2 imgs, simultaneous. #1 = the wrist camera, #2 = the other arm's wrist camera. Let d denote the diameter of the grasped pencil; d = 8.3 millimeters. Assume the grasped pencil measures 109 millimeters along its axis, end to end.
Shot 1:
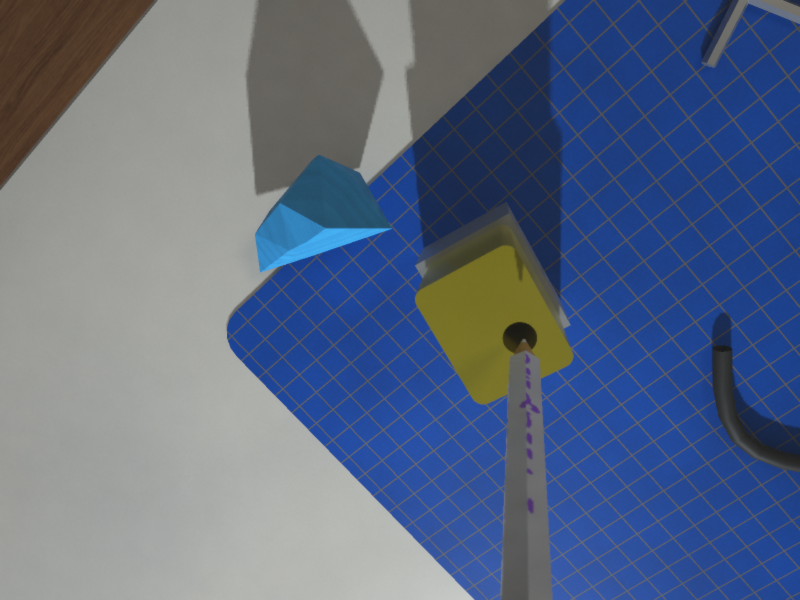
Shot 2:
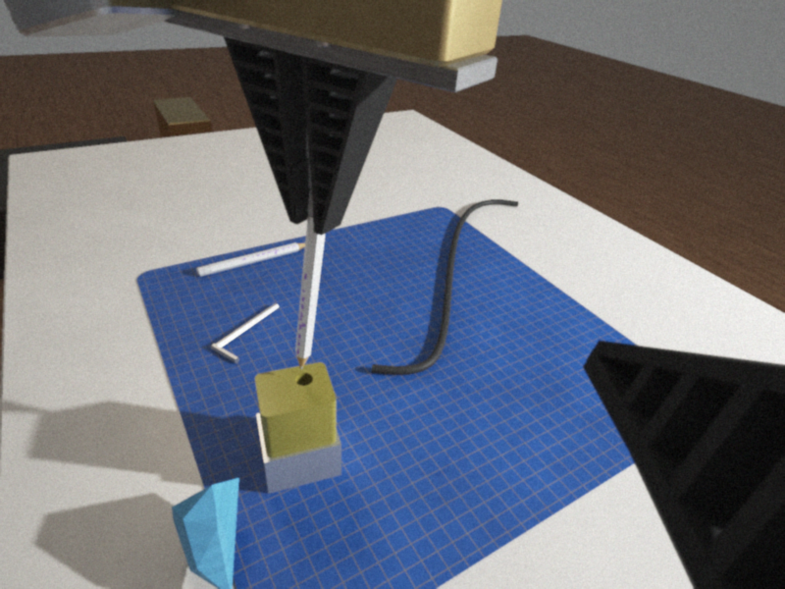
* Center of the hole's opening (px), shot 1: [519, 338]
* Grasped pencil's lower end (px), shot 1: [523, 340]
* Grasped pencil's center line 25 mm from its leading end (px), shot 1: [524, 390]
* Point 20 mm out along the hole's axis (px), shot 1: [524, 365]
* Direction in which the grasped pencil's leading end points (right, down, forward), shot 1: [0.18, -0.40, 0.90]
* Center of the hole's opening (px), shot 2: [304, 379]
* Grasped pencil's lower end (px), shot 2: [301, 369]
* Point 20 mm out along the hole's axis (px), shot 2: [302, 352]
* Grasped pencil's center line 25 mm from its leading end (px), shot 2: [304, 336]
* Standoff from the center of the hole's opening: 6.6 mm
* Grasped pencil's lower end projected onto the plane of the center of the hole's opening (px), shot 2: [301, 377]
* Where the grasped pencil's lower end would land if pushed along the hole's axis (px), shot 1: [522, 332]
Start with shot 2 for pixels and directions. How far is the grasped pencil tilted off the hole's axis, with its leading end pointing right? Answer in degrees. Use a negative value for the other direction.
-6
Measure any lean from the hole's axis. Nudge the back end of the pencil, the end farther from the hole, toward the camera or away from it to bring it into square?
Away from it
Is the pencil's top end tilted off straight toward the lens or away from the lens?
Toward the lens, 5 degrees.
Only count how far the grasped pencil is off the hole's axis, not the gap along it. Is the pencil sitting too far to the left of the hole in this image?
Yes
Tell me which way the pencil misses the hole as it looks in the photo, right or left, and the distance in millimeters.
Left, 1.4 millimeters
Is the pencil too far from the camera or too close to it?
Too far from the camera, by 1.2 mm.
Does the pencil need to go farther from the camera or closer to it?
Closer to the camera, by 1.2 mm.
